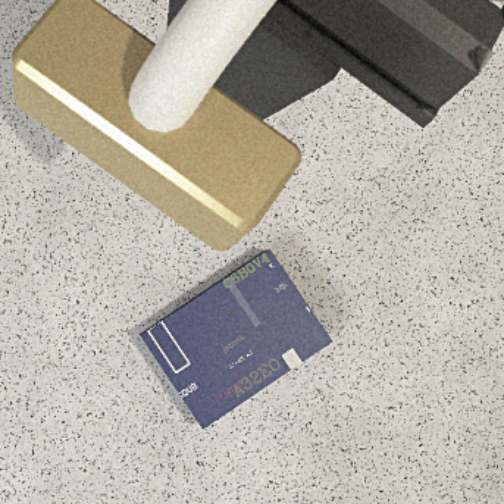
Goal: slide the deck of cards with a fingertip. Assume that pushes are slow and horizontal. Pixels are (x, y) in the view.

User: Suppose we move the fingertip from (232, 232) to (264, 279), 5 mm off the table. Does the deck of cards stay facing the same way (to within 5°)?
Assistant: No.
